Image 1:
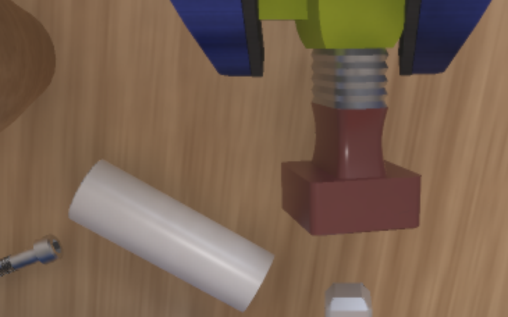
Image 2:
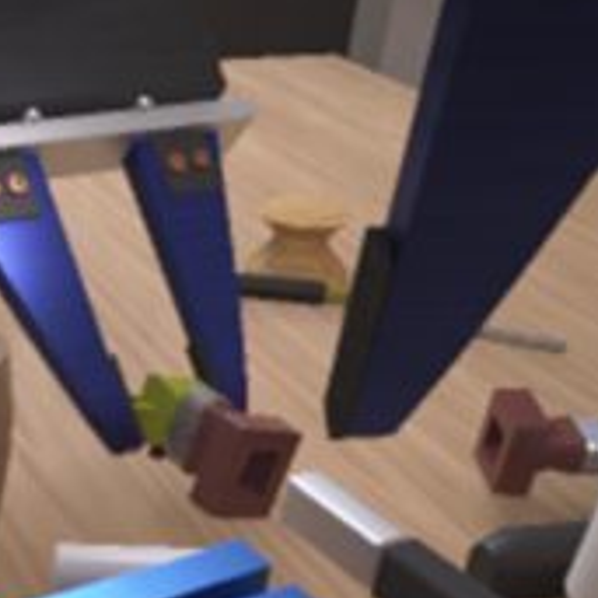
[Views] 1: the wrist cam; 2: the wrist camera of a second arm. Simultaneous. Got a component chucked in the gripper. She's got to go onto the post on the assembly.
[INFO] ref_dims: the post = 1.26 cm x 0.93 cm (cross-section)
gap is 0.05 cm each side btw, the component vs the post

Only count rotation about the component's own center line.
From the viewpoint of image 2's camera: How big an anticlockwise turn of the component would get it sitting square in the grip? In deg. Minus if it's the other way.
17

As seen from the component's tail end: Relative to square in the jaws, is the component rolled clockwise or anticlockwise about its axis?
anticlockwise

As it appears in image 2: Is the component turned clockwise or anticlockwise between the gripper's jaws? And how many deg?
17 degrees clockwise

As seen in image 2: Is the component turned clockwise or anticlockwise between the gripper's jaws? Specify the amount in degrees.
17 degrees clockwise
